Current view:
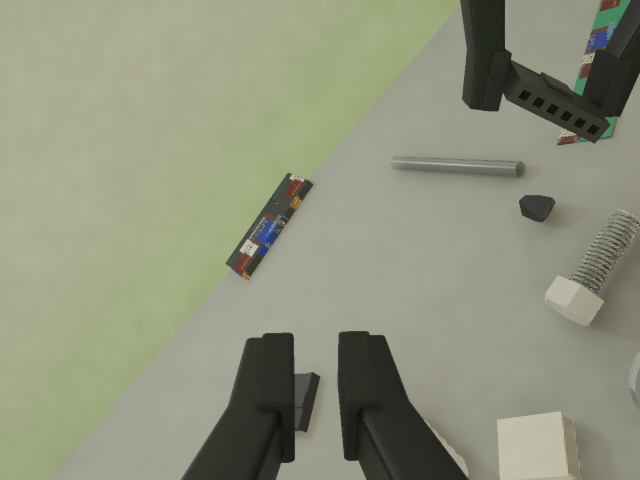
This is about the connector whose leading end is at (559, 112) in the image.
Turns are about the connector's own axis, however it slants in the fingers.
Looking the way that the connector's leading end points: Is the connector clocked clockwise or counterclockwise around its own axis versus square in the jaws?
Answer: Counterclockwise

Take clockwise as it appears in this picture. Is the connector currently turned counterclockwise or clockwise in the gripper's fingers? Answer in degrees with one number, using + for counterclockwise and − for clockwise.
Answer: -20
